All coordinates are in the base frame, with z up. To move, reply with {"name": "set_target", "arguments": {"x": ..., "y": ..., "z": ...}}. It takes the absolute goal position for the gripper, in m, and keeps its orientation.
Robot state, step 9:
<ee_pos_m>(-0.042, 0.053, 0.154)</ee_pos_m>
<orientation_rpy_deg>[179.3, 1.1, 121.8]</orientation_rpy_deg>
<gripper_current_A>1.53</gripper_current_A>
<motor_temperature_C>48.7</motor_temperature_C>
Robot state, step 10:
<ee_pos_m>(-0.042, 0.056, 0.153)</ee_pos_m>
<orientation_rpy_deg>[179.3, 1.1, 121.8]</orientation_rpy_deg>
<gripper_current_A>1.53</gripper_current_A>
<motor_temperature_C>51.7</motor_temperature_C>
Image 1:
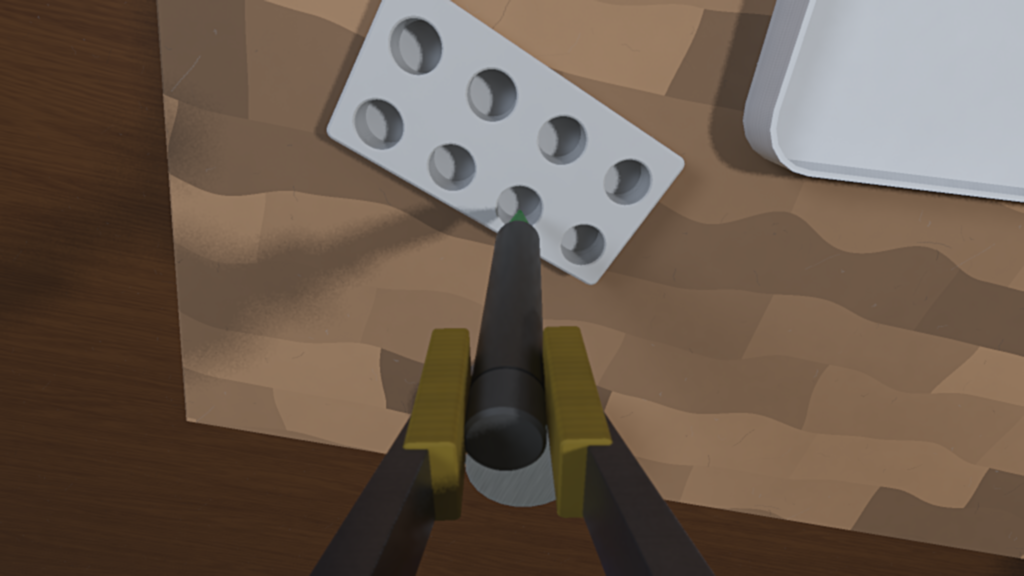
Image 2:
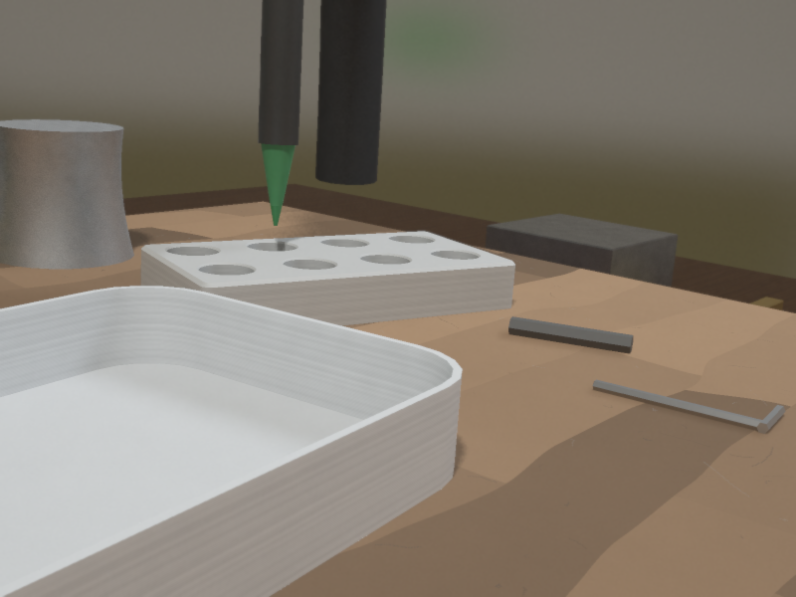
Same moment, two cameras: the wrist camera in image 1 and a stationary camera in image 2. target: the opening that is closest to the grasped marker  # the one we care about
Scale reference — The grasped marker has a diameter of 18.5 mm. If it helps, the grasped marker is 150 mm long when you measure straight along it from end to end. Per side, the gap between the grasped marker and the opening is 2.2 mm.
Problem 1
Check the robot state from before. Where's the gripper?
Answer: (-0.042, 0.056, 0.153)
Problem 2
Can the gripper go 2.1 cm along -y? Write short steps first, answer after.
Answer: Now at (-0.042, 0.056, 0.153)
Move by (0.000, -0.021, 0.000)
x: -0.042 + 0.000 = -0.042
y: 0.056 - 0.021 = 0.035
z: 0.153 + 0.000 = 0.153
Final answer: {"name": "set_target", "arguments": {"x": -0.042, "y": 0.035, "z": 0.153}}
